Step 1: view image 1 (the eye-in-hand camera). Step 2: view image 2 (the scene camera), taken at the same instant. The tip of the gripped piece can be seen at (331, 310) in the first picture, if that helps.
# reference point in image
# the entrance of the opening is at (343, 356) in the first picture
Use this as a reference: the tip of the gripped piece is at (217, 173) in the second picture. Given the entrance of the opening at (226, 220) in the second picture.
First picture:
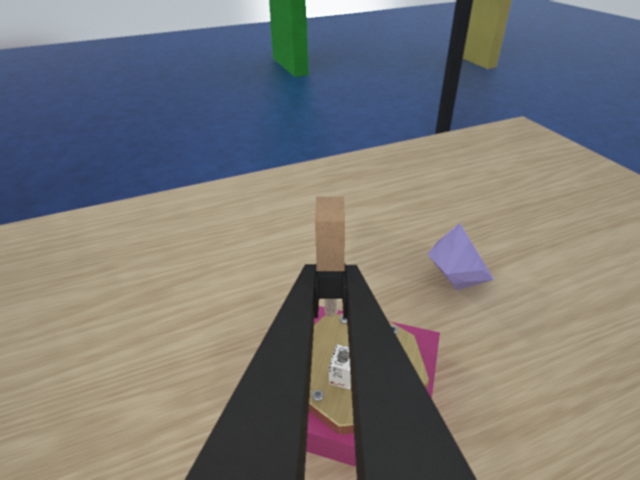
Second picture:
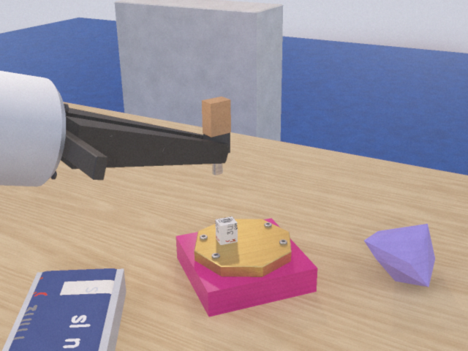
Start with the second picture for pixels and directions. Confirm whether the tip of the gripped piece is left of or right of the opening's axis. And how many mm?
Left, 5.1 mm
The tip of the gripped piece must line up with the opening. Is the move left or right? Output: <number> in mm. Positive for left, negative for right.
-5.1
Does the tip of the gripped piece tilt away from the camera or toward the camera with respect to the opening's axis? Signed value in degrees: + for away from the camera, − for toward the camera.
-1
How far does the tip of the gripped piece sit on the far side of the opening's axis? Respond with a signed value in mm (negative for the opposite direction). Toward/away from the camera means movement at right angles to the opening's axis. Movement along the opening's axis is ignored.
3.4
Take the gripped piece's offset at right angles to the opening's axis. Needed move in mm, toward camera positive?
3.4 mm
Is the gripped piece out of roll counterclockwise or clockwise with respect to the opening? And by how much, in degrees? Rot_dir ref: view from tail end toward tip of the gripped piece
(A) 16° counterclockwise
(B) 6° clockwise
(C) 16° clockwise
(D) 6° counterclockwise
A
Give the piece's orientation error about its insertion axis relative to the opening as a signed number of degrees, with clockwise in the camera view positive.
-16°
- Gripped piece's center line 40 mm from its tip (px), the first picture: (330, 231)
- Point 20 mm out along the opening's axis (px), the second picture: (225, 194)
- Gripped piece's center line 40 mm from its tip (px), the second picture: (216, 115)
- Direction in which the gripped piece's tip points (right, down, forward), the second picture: [0.00, 0.92, 0.40]
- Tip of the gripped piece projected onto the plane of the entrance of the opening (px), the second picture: (218, 218)
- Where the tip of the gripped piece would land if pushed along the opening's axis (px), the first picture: (331, 360)
